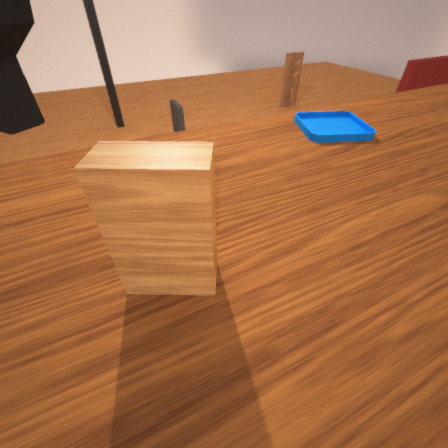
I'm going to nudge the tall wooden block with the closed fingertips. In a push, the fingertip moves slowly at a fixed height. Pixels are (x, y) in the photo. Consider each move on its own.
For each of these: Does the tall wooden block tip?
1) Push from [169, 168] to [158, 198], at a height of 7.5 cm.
Yes.
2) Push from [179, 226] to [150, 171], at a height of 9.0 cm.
Yes.
